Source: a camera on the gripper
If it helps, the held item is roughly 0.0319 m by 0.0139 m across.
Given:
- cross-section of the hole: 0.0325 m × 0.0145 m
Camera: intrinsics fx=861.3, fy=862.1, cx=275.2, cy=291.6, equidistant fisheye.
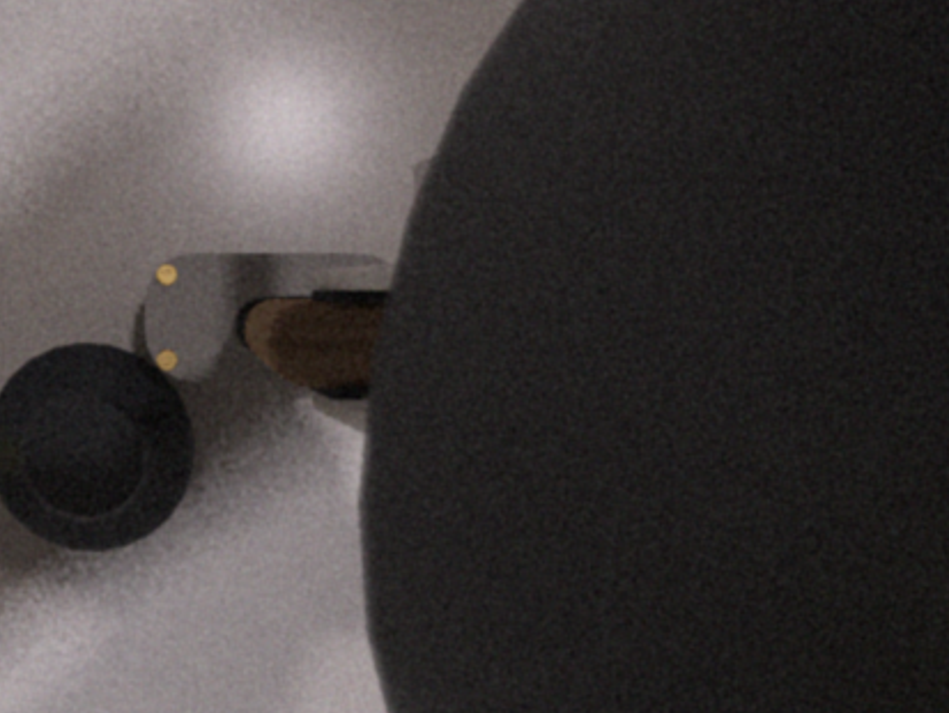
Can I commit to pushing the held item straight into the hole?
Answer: Yes. It's lined up and straight, so push it straight in.
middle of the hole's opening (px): [299, 325]
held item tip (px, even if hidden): [315, 330]
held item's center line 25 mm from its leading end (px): [335, 335]
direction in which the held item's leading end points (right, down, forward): [-0.11, 0.00, 0.99]
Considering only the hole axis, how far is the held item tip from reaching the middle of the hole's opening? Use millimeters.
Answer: Unclear from nearly end-on: roughly 16 to 39 mm. A look from the side would settle it.
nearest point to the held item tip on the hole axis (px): [314, 330]
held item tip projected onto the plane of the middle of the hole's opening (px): [300, 325]
